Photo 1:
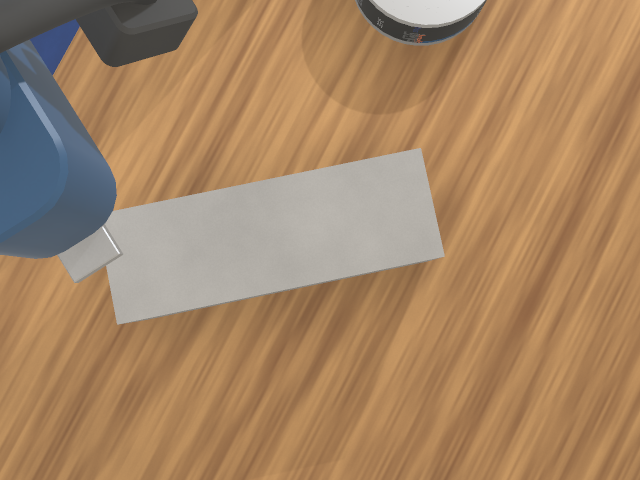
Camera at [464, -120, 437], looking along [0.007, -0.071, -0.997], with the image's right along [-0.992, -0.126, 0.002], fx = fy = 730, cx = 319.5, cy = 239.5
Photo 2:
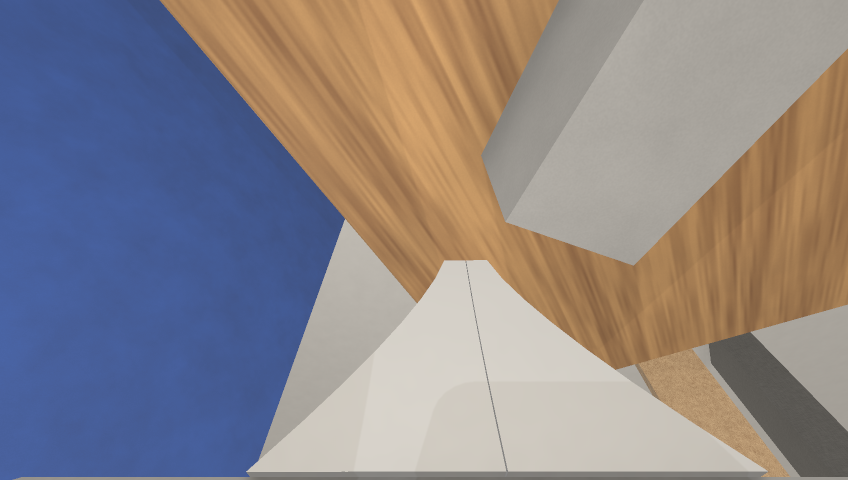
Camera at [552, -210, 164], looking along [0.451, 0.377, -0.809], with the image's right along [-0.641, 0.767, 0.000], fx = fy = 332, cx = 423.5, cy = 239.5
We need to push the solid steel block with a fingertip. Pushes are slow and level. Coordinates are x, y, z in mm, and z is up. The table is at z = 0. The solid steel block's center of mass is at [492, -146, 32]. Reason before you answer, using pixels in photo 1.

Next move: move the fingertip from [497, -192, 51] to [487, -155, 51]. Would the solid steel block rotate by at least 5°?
Center of mass: [274, 239]
Path: [274, 151] to [283, 220]
Looking along the push, its line passes 7 mm left of the center of mass.
Pushing on the left turns it clockwise.
Answer: Yes.
